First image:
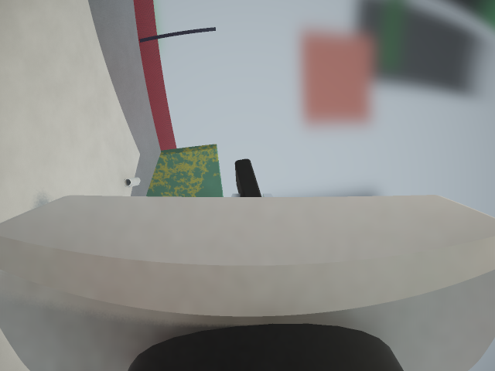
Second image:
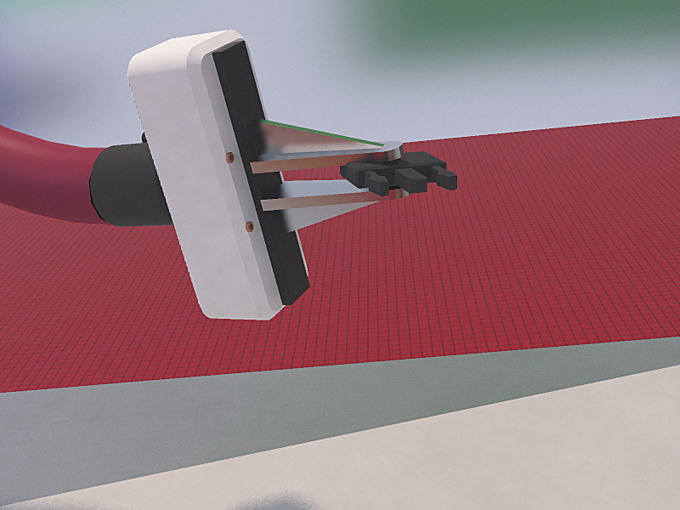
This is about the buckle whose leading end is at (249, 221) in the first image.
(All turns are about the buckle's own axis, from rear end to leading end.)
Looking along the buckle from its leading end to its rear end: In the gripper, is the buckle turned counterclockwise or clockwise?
clockwise
